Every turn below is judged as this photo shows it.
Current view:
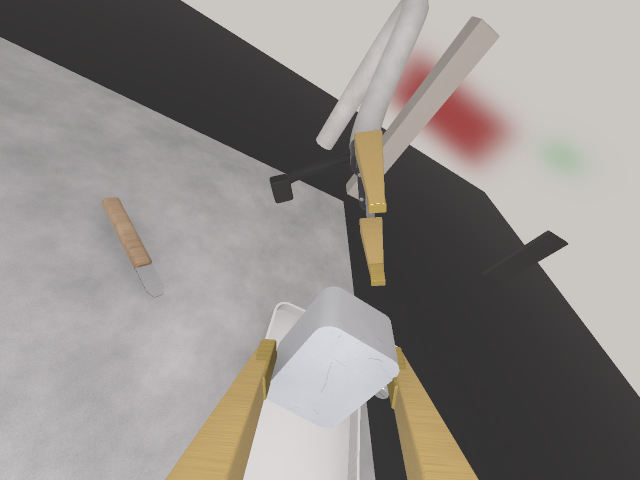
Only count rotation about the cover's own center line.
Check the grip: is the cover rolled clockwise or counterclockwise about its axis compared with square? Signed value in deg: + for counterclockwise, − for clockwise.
-32
